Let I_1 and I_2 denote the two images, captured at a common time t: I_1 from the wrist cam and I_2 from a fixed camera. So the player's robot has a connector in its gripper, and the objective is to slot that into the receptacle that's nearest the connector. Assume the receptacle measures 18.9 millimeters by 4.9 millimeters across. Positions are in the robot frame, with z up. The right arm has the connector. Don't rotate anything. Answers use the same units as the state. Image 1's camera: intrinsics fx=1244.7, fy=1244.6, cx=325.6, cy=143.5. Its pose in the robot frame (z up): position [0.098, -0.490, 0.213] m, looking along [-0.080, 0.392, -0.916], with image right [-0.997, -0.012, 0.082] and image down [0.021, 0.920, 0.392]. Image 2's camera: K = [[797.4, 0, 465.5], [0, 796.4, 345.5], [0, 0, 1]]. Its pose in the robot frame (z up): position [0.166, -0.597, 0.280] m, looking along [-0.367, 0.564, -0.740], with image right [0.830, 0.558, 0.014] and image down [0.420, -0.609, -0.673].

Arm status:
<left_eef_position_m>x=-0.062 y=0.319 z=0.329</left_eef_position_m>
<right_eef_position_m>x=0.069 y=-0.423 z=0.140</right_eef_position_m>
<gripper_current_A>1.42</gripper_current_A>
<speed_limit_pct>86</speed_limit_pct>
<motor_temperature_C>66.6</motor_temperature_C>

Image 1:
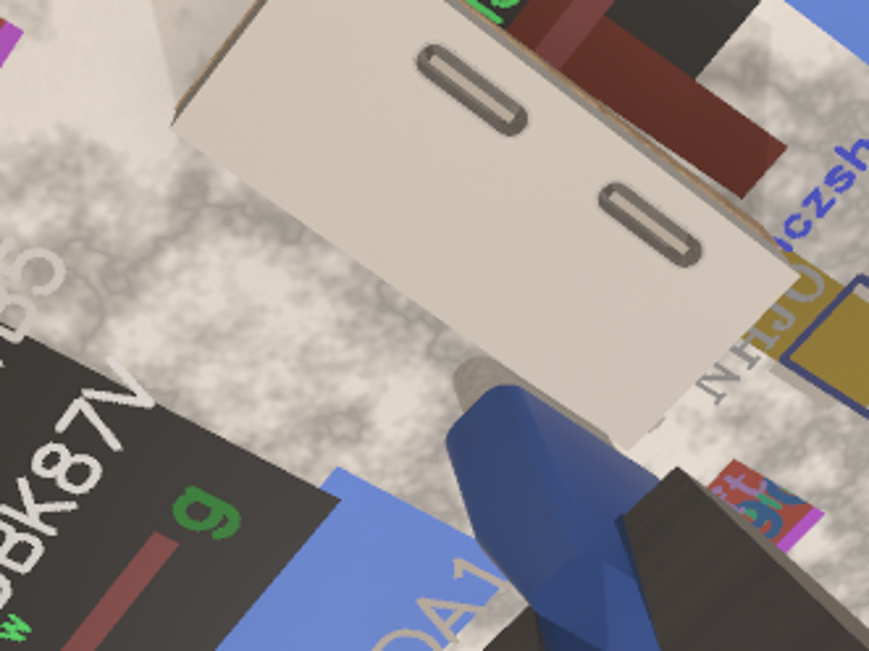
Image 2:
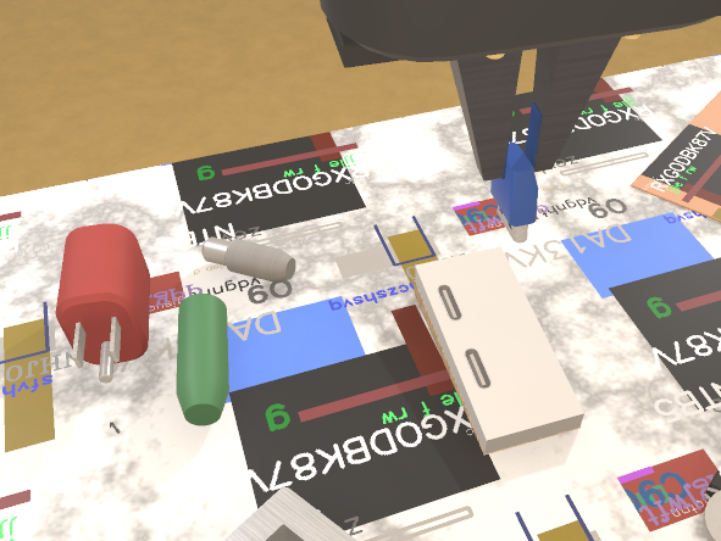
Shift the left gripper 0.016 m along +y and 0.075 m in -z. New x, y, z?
x=-0.062 y=0.335 z=0.254

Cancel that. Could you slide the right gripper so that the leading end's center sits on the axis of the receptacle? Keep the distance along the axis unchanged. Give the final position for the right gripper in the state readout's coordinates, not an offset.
x=0.067 y=-0.433 z=0.140
